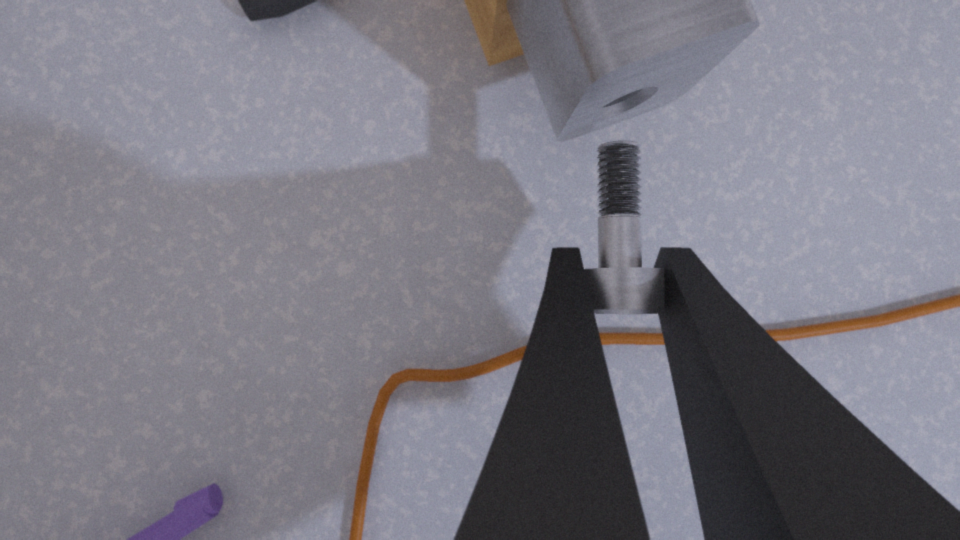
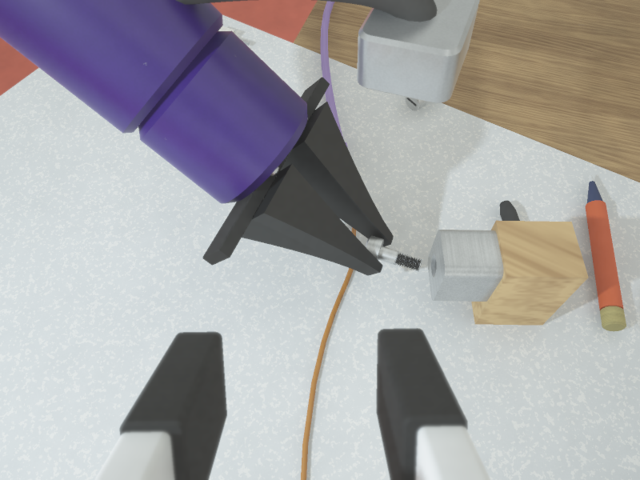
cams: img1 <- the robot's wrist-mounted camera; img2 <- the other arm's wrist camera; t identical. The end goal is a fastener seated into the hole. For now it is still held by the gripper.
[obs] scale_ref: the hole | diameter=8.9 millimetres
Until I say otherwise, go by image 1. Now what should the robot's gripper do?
Tilt the fastener's rear end 19° right and 7° away from the camera, pivoting on its leading end. Move the fastener 3 mm right and 3 mm toward the camera. Then slide it straight in.
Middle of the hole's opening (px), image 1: [624, 104]
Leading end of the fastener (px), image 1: [618, 146]
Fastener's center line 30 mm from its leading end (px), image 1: [620, 309]
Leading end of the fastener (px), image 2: [420, 265]
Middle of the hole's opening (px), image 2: [433, 265]
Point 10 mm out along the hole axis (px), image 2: [414, 265]
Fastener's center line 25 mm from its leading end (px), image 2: [375, 251]
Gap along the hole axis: 6 mm
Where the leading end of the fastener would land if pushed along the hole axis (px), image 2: [431, 266]
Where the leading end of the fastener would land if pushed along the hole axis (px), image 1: [607, 115]
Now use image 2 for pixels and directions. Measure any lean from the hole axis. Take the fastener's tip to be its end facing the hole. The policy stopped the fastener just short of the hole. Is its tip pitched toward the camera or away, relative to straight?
Its tip is pitched toward the camera.
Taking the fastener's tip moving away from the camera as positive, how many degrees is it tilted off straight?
-11°
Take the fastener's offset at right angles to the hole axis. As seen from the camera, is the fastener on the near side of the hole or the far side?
far
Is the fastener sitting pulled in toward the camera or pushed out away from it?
Pushed out away from the camera, 5 mm.
